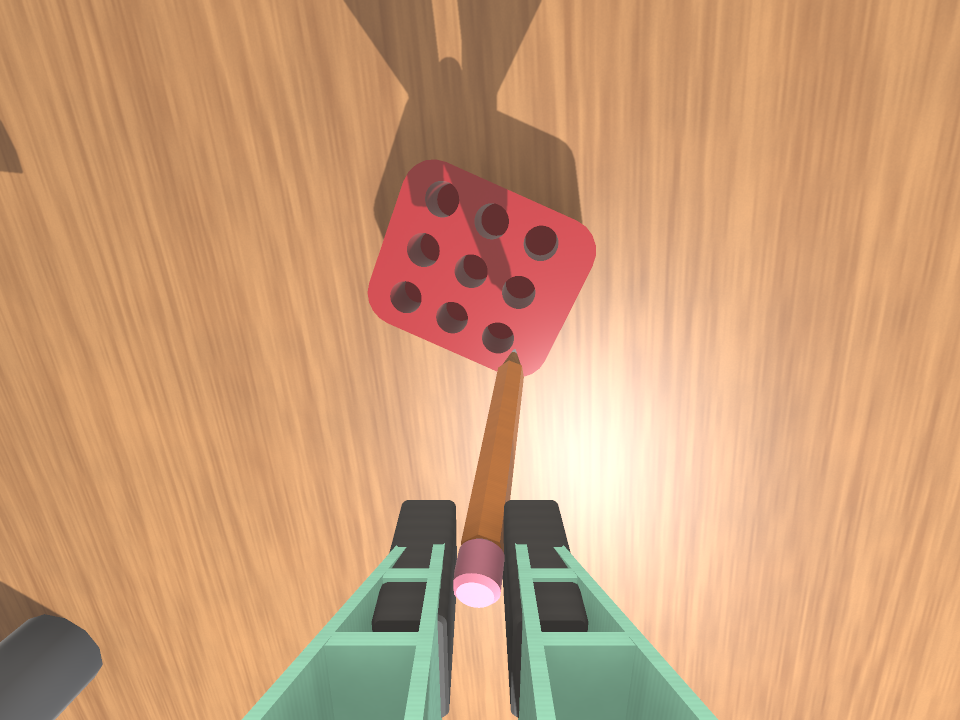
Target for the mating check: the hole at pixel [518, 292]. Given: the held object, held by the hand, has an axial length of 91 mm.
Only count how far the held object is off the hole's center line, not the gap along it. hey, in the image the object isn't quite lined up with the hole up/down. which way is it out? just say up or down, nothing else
down

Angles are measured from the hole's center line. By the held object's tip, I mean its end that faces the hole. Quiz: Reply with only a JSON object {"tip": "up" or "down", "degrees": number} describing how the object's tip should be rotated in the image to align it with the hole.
{"tip": "down", "degrees": 10}

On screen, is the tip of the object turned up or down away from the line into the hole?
up
